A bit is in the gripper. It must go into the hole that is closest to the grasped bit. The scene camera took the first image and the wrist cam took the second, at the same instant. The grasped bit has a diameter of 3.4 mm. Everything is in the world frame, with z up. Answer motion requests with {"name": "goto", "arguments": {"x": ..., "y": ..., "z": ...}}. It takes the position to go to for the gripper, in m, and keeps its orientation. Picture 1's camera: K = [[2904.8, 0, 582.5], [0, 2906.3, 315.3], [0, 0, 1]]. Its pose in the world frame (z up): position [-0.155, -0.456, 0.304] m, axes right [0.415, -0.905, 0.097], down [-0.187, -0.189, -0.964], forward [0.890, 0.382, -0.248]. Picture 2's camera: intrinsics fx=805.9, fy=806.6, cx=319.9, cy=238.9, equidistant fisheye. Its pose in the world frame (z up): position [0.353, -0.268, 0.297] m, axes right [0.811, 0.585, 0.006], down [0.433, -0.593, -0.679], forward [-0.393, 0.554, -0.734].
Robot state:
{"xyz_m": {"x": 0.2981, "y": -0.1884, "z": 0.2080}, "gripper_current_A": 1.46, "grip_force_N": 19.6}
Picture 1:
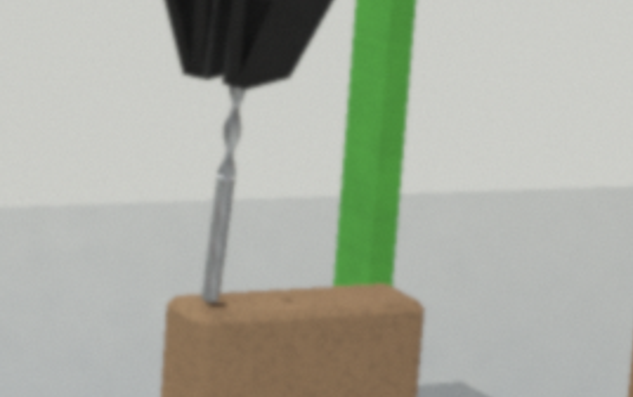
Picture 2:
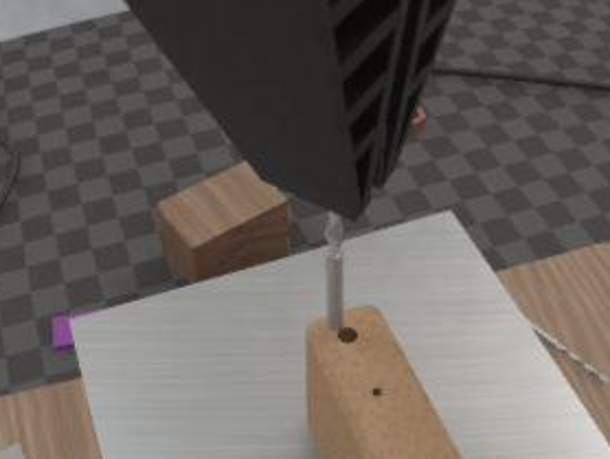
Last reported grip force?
19.6 N
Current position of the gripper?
{"x": 0.2981, "y": -0.1884, "z": 0.2080}
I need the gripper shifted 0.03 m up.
{"name": "goto", "arguments": {"x": 0.2981, "y": -0.1884, "z": 0.2380}}
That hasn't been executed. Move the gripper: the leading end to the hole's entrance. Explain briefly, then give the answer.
Now at {"x": 0.2981, "y": -0.1884, "z": 0.2080}
Move by {"x": 0.0030, "y": 0.0002, "z": -0.0014}
x: 0.2981 + 0.0030 = 0.3011
y: -0.1884 + 0.0002 = -0.1882
z: 0.2080 - 0.0014 = 0.2066
Answer: {"name": "goto", "arguments": {"x": 0.3011, "y": -0.1882, "z": 0.2066}}
